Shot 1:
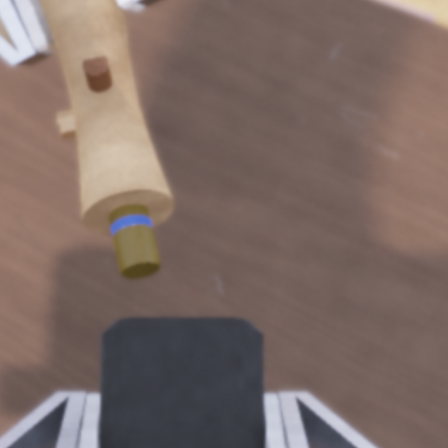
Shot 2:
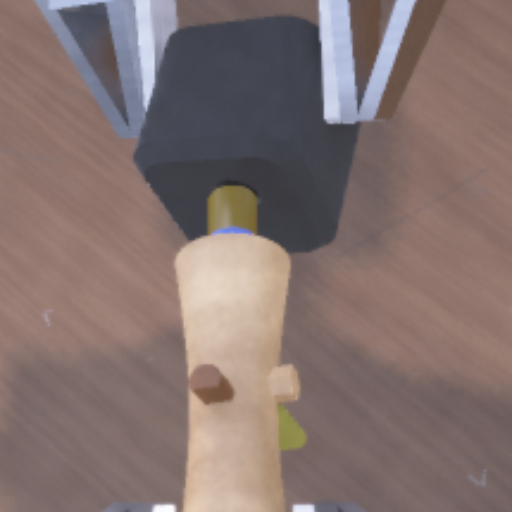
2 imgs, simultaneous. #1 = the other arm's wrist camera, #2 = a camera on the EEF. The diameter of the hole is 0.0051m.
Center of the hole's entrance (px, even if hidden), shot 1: (172, 328)
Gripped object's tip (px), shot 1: (140, 270)
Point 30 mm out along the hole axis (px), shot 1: (173, 99)
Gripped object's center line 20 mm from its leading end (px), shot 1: (108, 118)
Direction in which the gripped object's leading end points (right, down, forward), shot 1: [0.21, 0.96, -0.21]
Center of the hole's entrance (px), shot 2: (235, 196)
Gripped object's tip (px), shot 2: (232, 199)
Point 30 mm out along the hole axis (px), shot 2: (169, 457)
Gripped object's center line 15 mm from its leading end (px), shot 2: (233, 339)
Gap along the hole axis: 5.3 mm
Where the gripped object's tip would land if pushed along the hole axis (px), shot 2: (244, 153)
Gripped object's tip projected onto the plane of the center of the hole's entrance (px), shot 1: (140, 315)
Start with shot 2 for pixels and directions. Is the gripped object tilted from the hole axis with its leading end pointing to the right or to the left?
Left
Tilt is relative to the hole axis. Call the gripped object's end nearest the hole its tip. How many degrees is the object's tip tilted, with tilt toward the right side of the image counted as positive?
-13°
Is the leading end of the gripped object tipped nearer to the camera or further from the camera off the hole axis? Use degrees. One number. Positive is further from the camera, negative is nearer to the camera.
+2
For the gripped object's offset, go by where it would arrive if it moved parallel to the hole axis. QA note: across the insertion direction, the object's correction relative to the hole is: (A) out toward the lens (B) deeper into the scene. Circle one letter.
B
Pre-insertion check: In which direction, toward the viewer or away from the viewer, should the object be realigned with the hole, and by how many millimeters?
Away from the viewer, 7.4 mm
